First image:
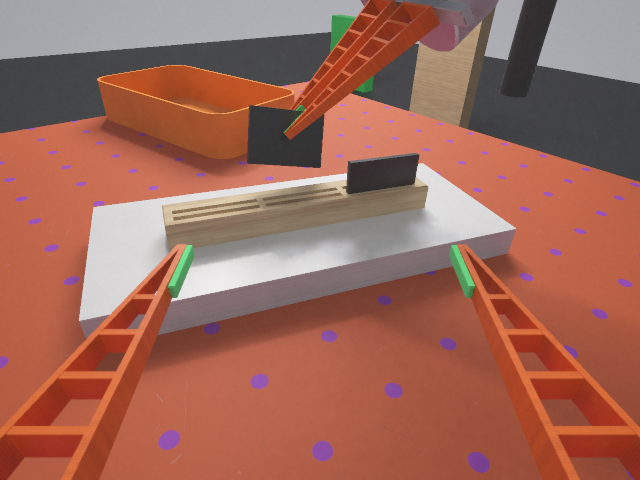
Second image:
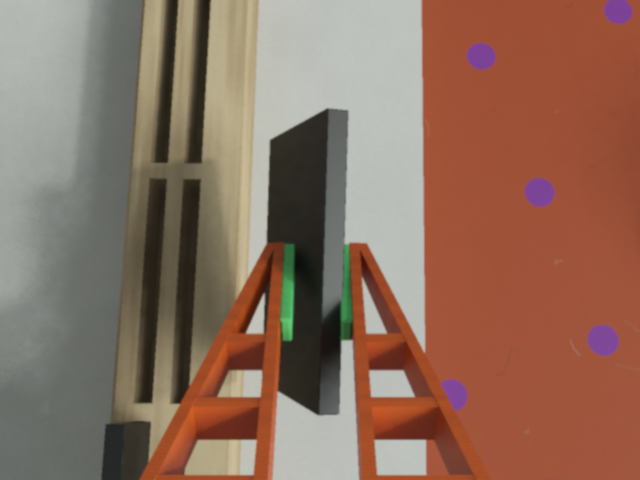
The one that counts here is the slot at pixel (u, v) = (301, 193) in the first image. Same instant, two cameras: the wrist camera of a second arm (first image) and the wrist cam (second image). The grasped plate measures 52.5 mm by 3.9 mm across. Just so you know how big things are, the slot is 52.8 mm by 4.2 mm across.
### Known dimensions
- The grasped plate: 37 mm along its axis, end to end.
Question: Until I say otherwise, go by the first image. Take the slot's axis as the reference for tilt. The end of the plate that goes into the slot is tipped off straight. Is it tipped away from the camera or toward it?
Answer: toward
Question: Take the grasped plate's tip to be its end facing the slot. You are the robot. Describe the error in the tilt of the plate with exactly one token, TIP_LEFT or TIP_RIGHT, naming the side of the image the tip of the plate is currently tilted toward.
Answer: TIP_LEFT
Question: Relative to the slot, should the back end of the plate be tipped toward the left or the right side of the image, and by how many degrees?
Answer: Toward the left side, 4 degrees
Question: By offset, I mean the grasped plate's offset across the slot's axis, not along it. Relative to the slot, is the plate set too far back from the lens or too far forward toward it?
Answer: Too far back from the lens, 18.7 mm.
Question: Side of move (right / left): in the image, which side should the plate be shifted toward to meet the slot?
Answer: Right
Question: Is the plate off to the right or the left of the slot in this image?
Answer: The left
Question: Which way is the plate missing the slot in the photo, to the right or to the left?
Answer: It's missing it to the left.
